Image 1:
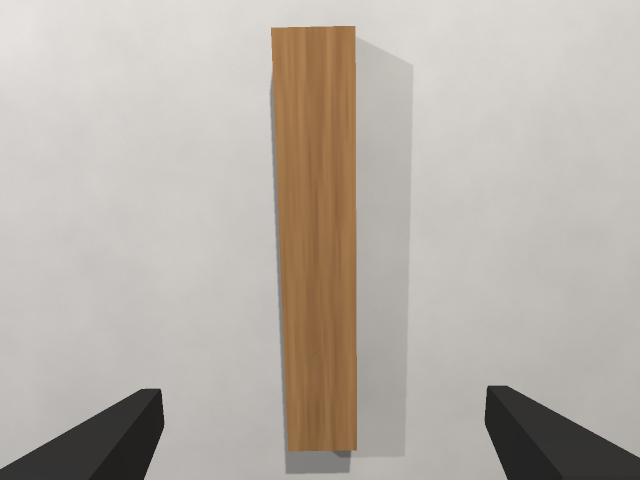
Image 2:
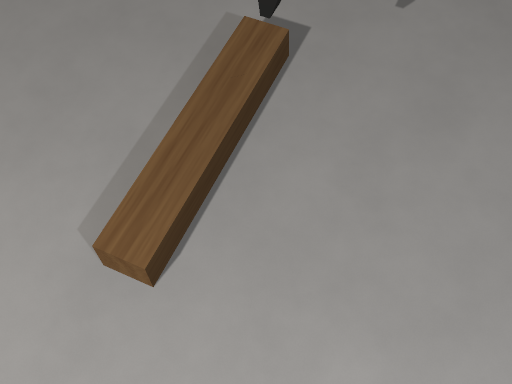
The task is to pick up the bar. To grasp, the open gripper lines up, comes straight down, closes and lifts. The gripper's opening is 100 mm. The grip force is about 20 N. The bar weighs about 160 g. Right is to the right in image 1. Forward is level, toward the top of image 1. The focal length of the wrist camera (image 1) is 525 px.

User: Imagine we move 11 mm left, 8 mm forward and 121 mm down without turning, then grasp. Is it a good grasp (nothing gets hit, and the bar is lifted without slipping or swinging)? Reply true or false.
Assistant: true
